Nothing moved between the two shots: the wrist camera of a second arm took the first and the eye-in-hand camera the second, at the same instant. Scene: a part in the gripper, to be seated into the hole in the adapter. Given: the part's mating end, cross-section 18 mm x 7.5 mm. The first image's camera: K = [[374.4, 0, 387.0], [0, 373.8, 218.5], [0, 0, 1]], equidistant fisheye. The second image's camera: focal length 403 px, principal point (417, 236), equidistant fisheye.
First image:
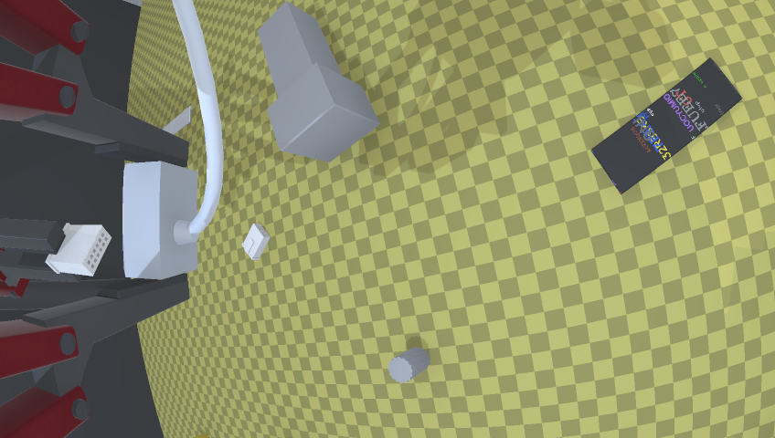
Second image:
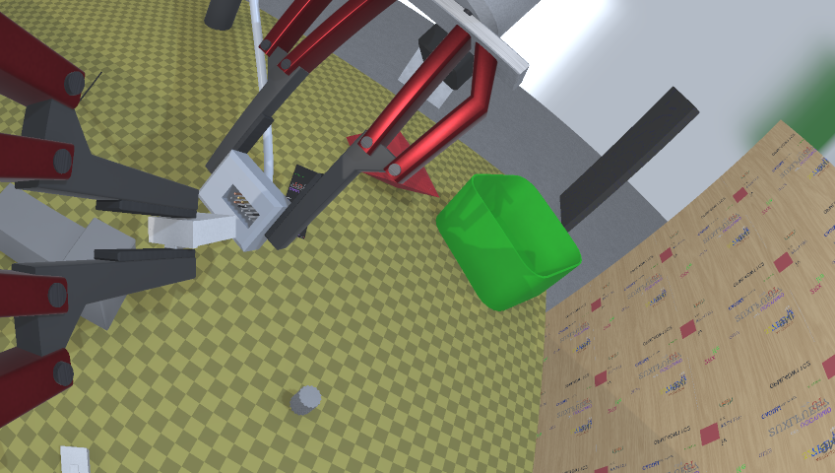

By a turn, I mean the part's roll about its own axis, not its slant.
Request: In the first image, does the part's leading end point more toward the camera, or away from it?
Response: toward

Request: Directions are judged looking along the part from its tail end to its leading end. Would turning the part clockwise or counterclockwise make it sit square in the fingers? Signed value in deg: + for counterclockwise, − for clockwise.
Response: 3
